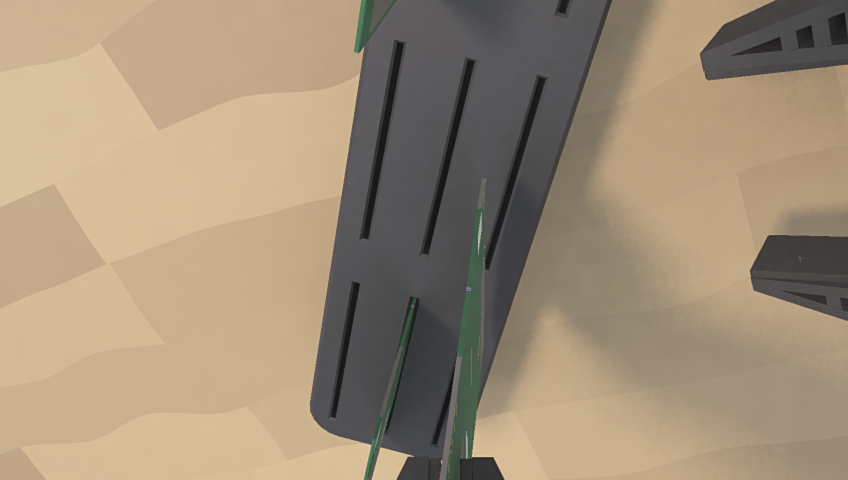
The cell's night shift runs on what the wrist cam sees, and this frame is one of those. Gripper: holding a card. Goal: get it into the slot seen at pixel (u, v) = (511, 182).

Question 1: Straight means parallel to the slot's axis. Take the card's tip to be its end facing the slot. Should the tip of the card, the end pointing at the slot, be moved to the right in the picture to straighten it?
Yes
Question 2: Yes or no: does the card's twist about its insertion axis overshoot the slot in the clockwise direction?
No
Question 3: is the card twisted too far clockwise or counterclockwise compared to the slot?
counterclockwise
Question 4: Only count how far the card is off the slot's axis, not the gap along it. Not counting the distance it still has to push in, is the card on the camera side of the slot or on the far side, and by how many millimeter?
On the far side, 20 mm.
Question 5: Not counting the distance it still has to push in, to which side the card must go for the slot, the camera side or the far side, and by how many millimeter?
To the camera side, 20 mm.
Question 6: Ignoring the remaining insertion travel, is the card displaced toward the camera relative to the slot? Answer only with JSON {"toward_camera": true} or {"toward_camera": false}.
{"toward_camera": false}
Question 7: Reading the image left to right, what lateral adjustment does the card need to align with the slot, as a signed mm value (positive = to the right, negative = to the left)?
+4 mm
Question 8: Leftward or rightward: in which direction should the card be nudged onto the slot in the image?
Rightward
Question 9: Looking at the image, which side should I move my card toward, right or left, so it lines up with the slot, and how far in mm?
Right, 4 mm
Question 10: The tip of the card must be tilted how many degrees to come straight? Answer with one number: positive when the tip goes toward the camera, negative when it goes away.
-7°
